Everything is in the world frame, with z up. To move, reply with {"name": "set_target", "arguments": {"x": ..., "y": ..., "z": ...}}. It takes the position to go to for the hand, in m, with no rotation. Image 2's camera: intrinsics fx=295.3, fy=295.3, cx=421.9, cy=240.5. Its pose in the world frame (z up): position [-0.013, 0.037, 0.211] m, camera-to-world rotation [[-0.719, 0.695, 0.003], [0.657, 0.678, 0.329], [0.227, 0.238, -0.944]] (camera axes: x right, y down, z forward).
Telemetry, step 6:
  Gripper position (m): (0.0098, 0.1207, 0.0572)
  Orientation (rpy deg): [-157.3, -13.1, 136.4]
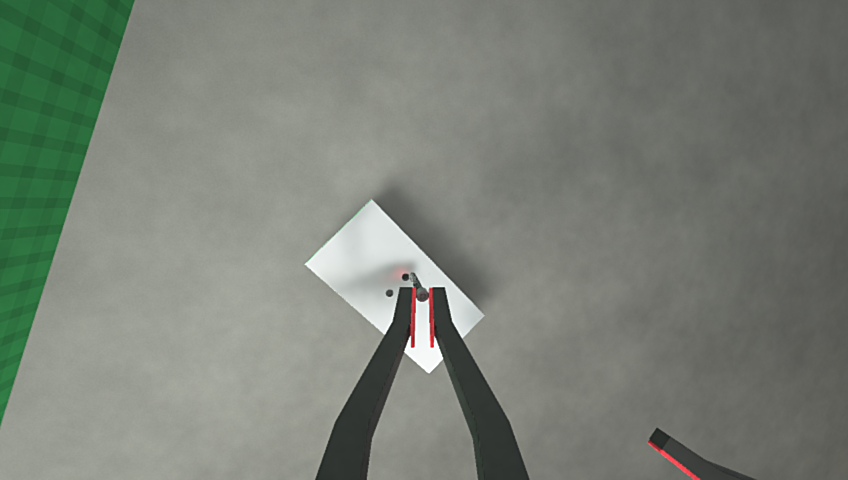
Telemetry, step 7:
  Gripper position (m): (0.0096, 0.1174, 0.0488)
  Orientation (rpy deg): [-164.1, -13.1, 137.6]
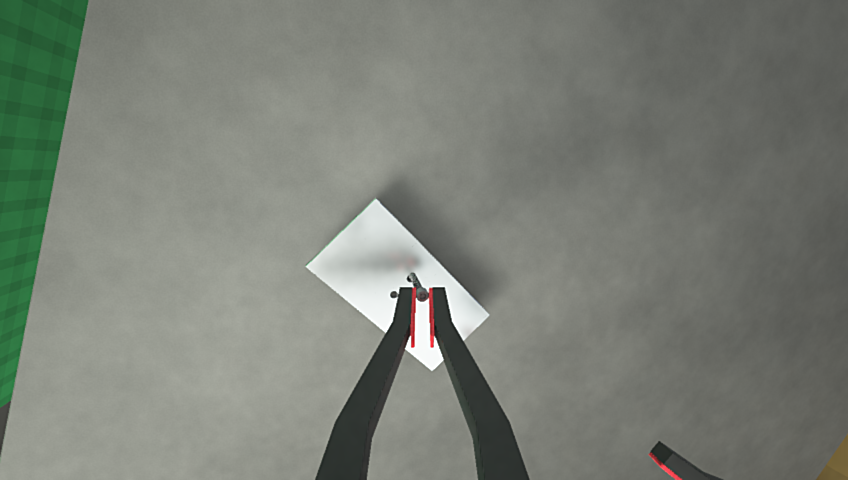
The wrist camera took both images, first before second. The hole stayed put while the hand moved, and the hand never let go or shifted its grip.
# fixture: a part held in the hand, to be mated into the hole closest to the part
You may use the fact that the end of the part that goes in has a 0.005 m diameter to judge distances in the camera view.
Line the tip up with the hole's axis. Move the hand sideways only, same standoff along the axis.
{"name": "set_target", "arguments": {"x": 0.0125, "y": 0.1201, "z": 0.0488}}
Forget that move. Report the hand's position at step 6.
(0.0098, 0.1207, 0.0572)
